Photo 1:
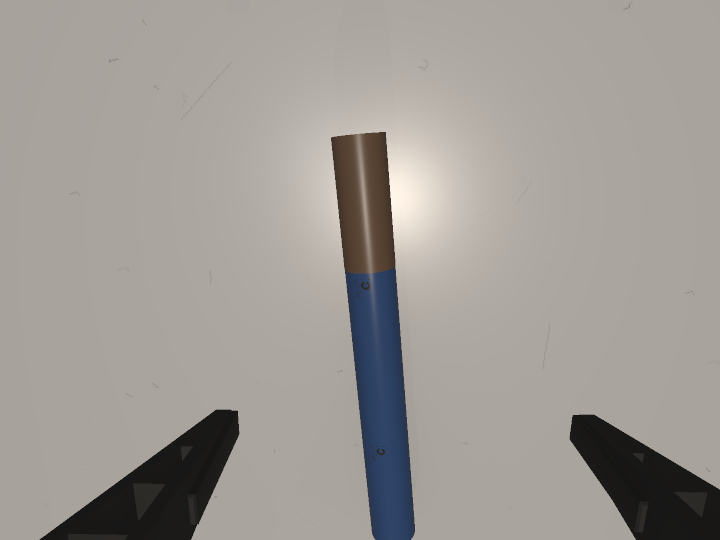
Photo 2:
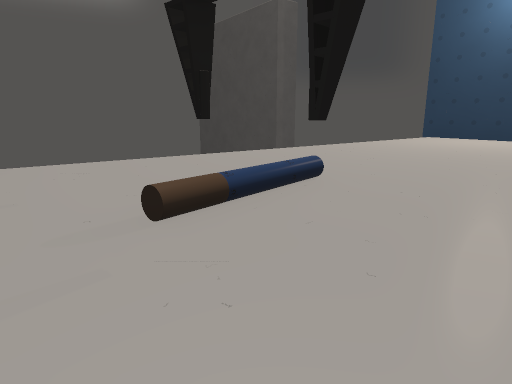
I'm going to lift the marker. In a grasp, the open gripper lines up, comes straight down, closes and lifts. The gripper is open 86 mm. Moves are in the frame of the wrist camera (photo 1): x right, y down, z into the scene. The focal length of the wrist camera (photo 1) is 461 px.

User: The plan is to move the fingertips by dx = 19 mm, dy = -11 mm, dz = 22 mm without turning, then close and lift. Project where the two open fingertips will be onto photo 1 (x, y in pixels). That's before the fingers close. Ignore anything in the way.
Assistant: (319, 361) and (599, 365)

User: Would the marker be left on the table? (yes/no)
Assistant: yes

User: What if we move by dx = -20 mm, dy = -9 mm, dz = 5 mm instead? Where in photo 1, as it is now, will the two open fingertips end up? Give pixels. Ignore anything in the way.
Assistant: (170, 381) and (486, 385)

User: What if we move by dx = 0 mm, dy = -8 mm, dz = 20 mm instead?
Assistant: (256, 375) and (540, 378)
